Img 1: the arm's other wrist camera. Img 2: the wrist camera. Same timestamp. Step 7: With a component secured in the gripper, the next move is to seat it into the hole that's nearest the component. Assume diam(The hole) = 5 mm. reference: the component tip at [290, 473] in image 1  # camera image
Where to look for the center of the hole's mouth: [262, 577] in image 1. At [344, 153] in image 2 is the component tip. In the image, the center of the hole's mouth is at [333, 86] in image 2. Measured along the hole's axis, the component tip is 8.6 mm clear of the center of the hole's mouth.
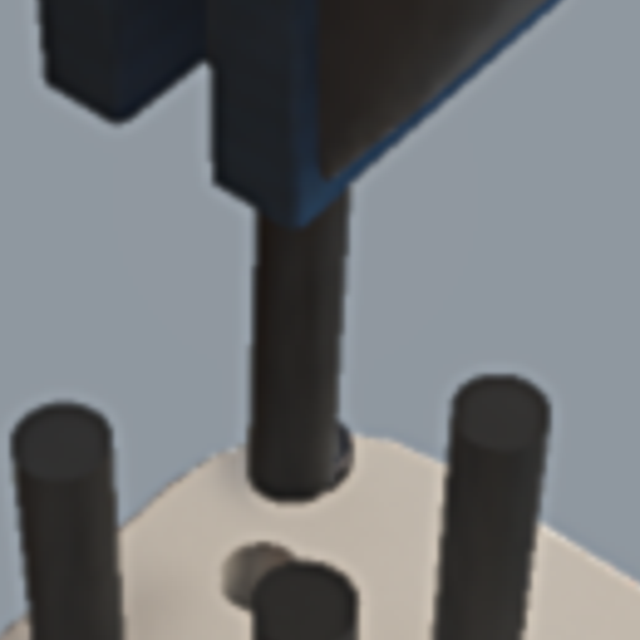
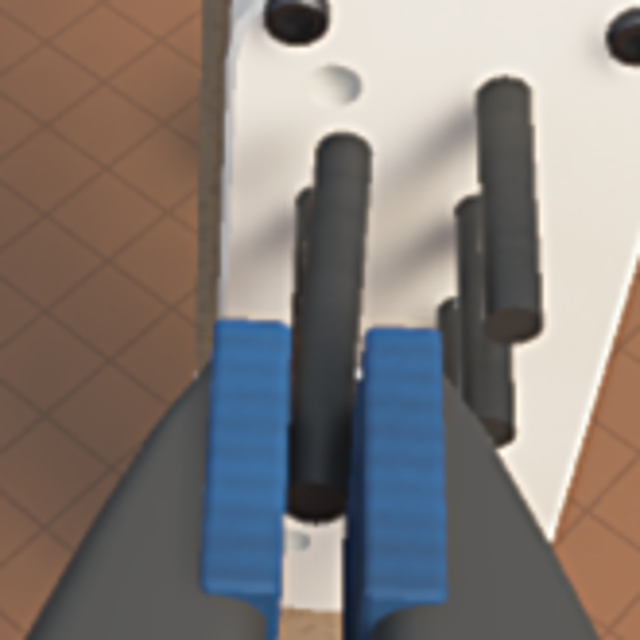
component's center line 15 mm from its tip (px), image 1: [300, 256]
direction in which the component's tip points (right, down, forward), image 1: [-0.03, 0.79, 0.61]
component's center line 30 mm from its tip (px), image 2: [319, 435]
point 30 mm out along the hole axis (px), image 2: [324, 373]
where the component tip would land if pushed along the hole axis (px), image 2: [345, 77]
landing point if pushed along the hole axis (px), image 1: [288, 573]
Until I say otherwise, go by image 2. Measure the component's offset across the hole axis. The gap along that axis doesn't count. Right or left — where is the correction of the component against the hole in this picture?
Left
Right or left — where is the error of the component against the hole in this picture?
Right
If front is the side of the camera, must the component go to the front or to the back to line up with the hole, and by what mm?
To the back, 1.1 mm.
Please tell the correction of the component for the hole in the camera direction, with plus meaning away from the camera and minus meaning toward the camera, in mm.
+1.1 mm
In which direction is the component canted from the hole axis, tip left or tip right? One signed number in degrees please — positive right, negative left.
2
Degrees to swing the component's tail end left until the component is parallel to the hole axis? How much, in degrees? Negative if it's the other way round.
-2
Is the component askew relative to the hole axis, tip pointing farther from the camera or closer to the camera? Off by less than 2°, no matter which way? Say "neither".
farther
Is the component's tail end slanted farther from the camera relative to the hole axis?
no
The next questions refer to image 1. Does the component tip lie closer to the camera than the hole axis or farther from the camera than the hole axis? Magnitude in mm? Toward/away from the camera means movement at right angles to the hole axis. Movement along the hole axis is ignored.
farther, 0.3 mm
